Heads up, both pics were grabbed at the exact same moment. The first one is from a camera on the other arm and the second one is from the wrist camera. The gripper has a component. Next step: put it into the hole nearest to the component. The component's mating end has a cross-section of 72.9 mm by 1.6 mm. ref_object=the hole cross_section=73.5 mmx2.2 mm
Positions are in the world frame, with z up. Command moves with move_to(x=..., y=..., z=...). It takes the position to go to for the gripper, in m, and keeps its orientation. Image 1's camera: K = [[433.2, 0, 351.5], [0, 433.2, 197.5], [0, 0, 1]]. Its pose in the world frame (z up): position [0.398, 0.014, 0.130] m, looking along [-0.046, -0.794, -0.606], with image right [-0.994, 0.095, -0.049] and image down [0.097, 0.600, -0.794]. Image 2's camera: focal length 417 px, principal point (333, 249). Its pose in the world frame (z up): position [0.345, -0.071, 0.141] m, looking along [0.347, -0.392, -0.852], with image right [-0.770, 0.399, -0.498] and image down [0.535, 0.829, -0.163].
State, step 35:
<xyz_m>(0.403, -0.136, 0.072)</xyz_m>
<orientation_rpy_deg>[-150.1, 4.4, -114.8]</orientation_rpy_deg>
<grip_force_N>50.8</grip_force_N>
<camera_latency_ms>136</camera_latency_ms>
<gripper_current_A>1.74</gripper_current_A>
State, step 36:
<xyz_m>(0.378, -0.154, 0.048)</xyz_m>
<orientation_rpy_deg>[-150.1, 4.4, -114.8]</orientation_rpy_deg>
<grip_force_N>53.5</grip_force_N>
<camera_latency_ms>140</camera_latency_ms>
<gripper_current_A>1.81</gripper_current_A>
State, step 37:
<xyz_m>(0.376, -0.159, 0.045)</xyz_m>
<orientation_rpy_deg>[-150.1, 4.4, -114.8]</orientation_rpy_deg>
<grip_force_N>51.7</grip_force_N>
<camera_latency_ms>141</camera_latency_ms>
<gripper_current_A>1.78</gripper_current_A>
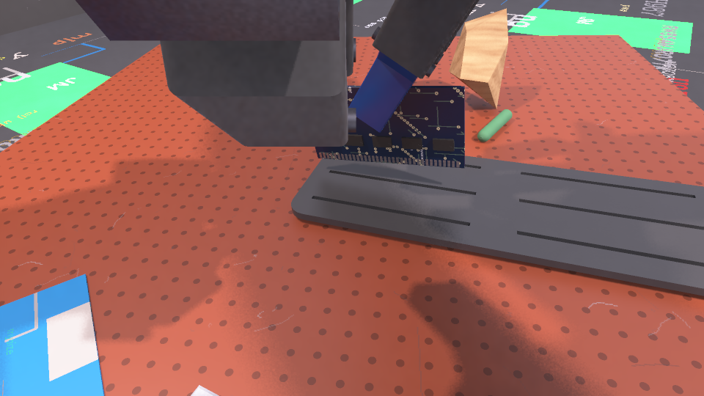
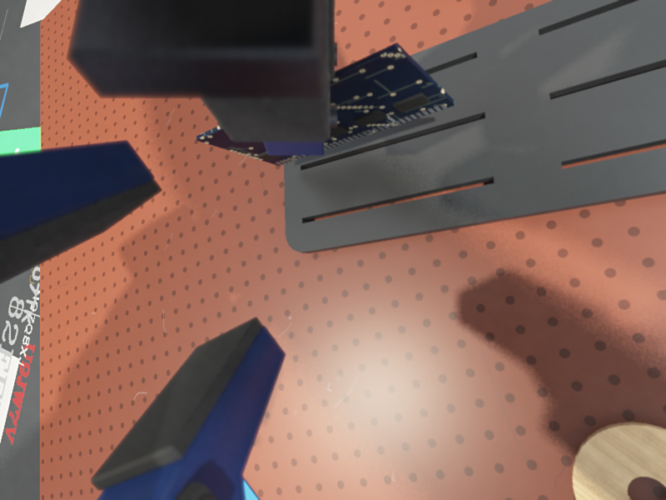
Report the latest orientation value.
[-150.1, 4.4, -114.8]
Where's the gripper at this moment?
(0.376, -0.159, 0.045)
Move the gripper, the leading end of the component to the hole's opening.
move_to(x=0.371, y=-0.156, z=0.035)
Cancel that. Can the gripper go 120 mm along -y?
move_to(x=0.376, y=-0.279, z=0.045)
